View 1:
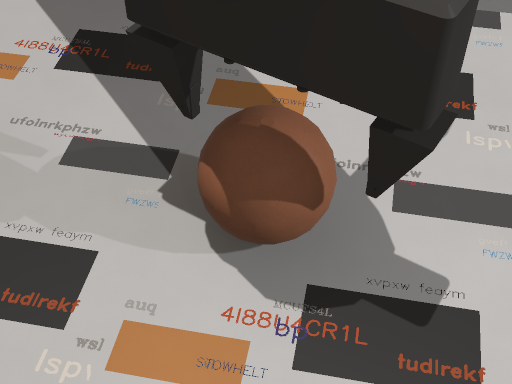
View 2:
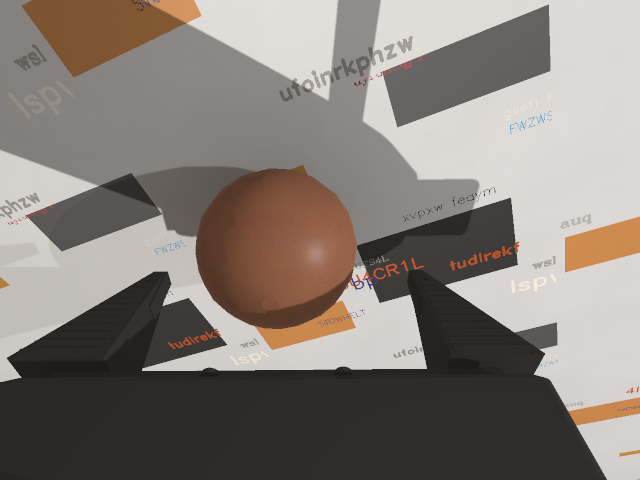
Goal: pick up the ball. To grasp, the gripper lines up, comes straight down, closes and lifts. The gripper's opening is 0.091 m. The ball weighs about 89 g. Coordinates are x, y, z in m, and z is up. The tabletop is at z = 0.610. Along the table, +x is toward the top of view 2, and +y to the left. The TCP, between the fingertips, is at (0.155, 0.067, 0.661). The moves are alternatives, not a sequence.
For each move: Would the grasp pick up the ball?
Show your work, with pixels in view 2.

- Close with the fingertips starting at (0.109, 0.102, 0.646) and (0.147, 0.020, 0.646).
Open fingertips: (222, 329) and (403, 268)
Their height above the table: 0.036 m
Way in: clear.
The fingers overlap it by 0.016 m from their tips.
They meet a corner or a slope.
That's too steep for friction to hold.
Answer: No.

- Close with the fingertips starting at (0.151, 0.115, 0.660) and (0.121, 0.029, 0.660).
Open fingertips: (166, 285) and (380, 333)
Their height above the table: 0.050 m
Way in: clear.
The fingers overlap it by 0.012 m from their tips.
They meet a corner or a slope.
That's too steep for friction to hold.
Answer: No.
